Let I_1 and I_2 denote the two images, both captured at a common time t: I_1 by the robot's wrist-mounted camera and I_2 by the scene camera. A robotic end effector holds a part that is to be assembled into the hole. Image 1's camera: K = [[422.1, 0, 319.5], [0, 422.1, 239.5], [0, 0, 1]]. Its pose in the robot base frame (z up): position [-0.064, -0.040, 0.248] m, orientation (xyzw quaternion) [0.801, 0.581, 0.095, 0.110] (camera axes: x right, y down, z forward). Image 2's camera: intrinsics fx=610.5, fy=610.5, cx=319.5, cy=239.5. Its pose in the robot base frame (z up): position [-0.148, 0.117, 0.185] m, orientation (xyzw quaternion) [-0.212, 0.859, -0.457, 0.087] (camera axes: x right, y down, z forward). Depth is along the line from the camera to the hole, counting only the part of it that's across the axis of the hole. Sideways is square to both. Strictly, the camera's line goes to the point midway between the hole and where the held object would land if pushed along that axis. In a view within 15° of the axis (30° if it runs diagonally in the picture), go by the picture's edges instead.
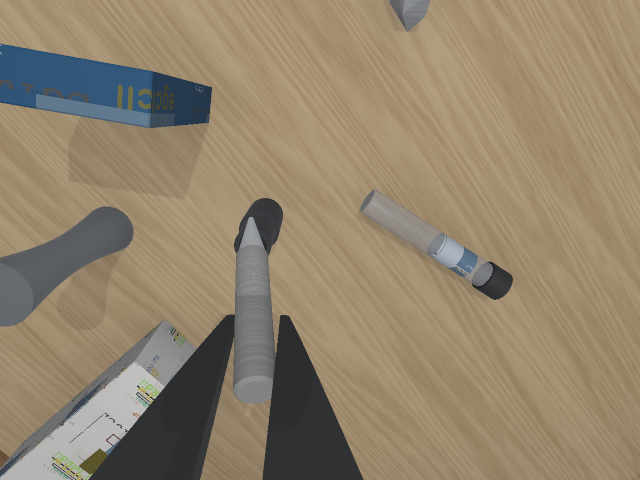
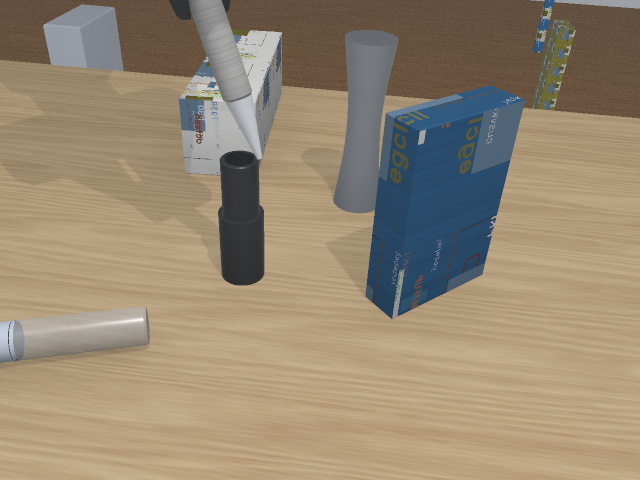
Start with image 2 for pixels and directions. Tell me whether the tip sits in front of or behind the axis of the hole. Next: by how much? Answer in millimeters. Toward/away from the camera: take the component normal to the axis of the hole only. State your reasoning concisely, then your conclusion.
Image 2: tip at [259, 158], hole at [239, 158]
Image 1: tip at [251, 218], hole at [252, 246]
Let g be the gap along the axis, d the offset away from image 2's camera, and s the offset to the right in image 2
s ≈ 8.6 mm
In image 2 it looks 0.0 mm out along the axis: 0.89 g + 0.45 d - 0.01 s = 0.0
In image 1 it looks -10.8 mm out along the axis: 0.33 g + 0.91 d - 0.25 s = -10.8
Solving: g = 6.0 mm, d = -11.7 mm
Answer: 11.7 mm in front
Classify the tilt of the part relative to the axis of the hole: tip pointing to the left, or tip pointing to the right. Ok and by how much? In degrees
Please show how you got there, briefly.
Tip at [259, 158]
50 mm back along its center line: [217, 37]
If it were straight, that would be at [258, 36]
The difference has a component of 41.2 px to the left
At about 2.7 px/mm, that's 41.2 / 2.7 = 15.3 mm
Its rear end leans asin(15.3 / 50) = 18° that way, so its tip points to the right
Answer: 18° right
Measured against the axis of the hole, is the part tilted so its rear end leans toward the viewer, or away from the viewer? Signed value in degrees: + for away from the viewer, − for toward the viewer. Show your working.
If it were straight, the part would be seen about 63° from end-on
It's seen about 74° from end-on
Its rear end leans 74 - 63 = 11° away from the viewer, so its tip points toward the viewer
Answer: +11
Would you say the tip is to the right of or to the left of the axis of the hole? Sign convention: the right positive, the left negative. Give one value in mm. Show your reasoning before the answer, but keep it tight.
Tip at [259, 158], hole at [239, 158]
Gap along the axis ≈ 6.1 mm
Pushed straight in, it lands at [259, 171]
Its miss has a component of 20.3 px to the right
Scale that way ≈ 2.36 px/mm
Offset = 20.3 / 2.36 = 8.6 mm
Answer: +8.6
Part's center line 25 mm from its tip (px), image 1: [252, 253]
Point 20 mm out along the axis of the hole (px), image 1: [246, 260]
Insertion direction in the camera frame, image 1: [-0.02, -0.29, 0.96]
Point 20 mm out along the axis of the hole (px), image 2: [237, 115]
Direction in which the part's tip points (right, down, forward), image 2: [0.28, 0.86, 0.42]
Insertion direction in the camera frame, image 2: [-0.04, 0.82, 0.57]
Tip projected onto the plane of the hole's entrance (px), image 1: [252, 215]
